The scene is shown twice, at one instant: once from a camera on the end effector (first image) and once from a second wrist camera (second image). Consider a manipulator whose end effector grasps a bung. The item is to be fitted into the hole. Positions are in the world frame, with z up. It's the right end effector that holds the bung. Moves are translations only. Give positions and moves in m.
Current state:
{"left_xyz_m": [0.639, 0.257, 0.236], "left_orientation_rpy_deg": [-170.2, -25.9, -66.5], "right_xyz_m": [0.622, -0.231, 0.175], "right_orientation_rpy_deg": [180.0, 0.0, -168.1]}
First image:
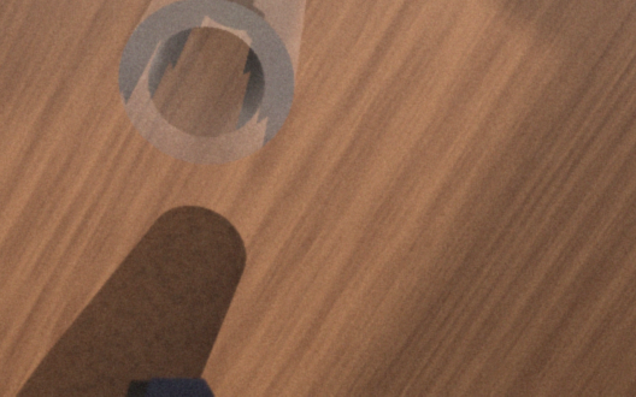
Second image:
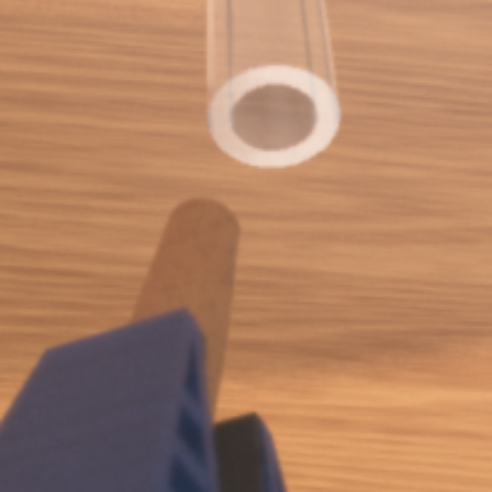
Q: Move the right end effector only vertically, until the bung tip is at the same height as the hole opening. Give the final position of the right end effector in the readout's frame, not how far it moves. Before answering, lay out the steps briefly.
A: Now at [0.622, -0.231, 0.175]
Move by [0.000, 0.000, -0.016]
x: 0.622 + 0.000 = 0.622
y: -0.231 + 0.000 = -0.231
z: 0.175 - 0.016 = 0.159
So: [0.622, -0.231, 0.159]
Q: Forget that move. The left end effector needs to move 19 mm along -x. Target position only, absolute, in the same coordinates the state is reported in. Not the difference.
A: [0.620, 0.257, 0.236]
